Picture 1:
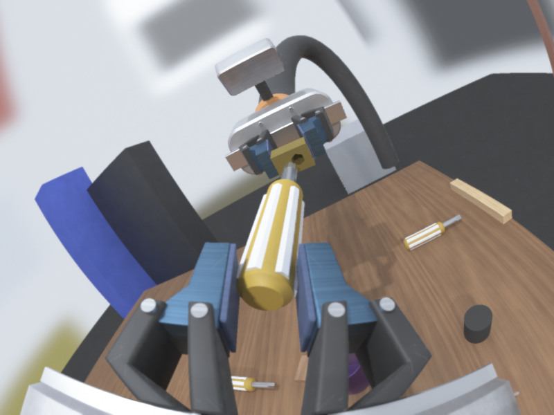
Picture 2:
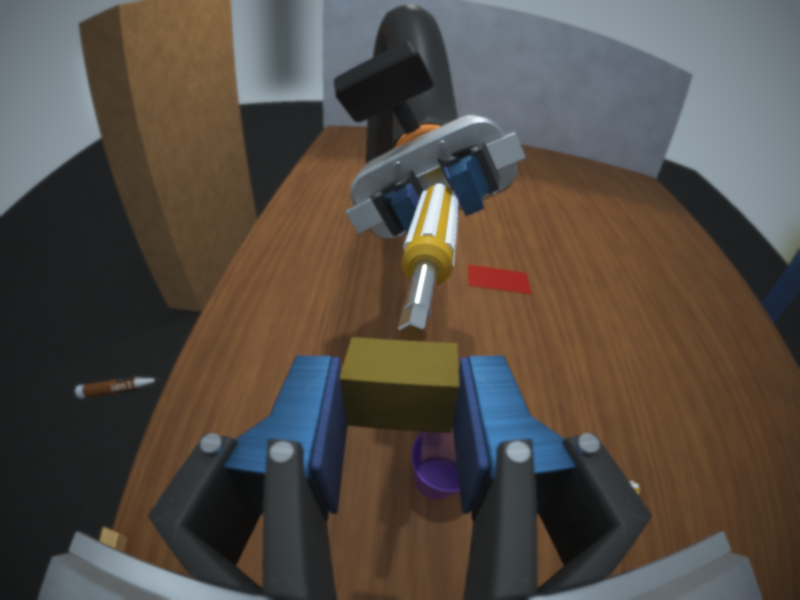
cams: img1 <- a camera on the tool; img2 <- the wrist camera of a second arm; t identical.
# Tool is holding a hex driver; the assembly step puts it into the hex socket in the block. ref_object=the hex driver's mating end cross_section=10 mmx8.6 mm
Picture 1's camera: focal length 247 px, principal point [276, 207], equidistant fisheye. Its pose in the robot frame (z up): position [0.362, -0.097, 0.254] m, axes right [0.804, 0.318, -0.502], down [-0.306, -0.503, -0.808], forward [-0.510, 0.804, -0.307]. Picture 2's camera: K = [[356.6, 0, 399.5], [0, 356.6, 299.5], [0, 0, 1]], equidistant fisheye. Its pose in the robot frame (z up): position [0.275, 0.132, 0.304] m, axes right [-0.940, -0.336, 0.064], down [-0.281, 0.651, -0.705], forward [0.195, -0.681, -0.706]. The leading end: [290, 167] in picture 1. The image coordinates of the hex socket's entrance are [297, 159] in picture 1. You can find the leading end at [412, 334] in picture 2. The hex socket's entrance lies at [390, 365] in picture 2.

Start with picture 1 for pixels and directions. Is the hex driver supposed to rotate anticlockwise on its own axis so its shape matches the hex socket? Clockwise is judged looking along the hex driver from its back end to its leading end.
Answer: Yes
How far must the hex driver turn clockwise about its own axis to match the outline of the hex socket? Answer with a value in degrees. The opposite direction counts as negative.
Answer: -11
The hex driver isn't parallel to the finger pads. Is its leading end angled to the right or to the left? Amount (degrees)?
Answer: Right, 9°
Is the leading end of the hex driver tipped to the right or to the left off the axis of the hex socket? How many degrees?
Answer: Right, 6°
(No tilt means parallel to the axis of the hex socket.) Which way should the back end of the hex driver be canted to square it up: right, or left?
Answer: It should be canted right.
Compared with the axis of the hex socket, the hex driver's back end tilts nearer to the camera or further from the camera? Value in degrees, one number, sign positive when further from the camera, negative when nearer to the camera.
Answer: -2
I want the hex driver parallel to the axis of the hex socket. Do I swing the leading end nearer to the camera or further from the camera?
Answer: Nearer
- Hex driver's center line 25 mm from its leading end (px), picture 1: [287, 183]
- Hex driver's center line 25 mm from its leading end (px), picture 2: [422, 288]
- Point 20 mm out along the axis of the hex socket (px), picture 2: [396, 323]
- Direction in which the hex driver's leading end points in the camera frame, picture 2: [-0.17, 0.61, -0.77]
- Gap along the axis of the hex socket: 12.7 mm
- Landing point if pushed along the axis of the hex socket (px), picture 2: [409, 362]
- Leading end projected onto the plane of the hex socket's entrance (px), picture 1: [290, 160]
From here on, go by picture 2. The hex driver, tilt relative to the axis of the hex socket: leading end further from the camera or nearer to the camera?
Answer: Further
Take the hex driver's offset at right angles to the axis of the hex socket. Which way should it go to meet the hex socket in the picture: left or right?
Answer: Left
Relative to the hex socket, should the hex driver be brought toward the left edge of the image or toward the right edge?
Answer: It should be brought toward the left edge.
